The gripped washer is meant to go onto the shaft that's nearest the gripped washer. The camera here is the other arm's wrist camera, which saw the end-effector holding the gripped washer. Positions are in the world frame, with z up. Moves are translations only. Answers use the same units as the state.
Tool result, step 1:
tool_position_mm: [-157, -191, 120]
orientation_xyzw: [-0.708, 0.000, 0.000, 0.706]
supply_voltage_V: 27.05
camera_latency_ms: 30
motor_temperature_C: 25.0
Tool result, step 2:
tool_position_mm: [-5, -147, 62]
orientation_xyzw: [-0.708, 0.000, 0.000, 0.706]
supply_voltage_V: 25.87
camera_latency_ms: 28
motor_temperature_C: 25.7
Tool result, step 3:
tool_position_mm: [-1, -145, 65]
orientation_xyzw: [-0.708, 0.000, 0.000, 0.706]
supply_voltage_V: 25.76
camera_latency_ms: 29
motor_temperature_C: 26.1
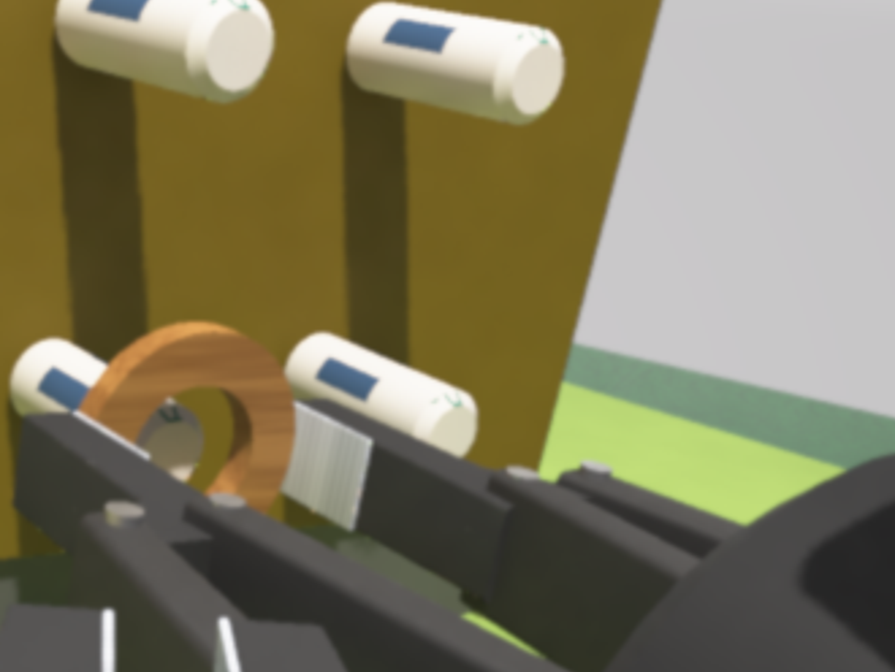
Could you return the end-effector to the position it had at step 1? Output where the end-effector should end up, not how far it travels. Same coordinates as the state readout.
[-157, -191, 120]
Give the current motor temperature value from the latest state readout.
26.1 C
